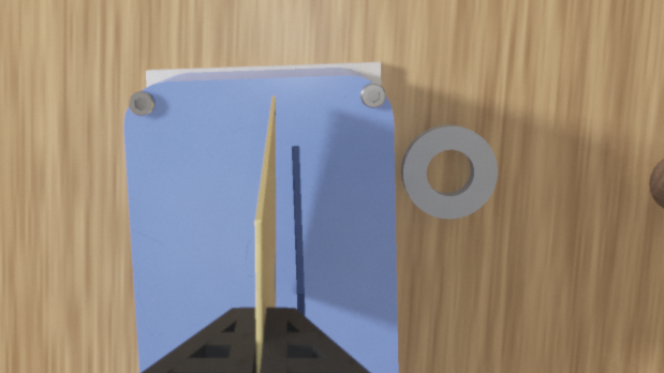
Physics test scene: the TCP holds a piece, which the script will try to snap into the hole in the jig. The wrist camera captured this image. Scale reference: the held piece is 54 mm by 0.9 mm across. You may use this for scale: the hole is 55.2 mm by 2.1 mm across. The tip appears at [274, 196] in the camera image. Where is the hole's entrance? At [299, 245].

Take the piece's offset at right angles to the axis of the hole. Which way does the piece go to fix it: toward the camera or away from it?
Away from the camera, 15 mm.
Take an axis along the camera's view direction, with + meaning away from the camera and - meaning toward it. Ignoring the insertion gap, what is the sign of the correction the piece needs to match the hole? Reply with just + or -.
+
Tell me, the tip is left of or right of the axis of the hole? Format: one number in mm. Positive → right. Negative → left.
-7
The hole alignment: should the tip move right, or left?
right
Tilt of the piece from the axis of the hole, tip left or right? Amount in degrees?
left, 1 degree
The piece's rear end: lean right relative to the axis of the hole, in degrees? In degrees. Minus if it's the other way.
1
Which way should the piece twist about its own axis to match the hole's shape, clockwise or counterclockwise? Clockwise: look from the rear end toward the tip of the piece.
counterclockwise
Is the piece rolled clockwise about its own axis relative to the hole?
yes
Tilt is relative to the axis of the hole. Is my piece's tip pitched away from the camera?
No.
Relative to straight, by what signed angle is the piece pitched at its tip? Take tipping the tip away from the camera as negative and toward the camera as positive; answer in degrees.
+5°
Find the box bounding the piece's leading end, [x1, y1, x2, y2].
[272, 101, 276, 286]
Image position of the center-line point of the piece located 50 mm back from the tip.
[268, 283]
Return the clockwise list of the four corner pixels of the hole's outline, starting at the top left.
[291, 147], [299, 146], [306, 340], [298, 341]
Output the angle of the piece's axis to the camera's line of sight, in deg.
20 degrees
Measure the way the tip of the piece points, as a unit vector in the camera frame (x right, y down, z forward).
[0.00, -0.21, 0.98]
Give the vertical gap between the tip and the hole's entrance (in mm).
5 mm
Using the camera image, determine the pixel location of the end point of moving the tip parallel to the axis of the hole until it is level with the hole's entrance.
[274, 191]
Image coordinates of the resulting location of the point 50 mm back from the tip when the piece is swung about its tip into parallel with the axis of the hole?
[265, 260]
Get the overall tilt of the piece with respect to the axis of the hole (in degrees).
5 degrees
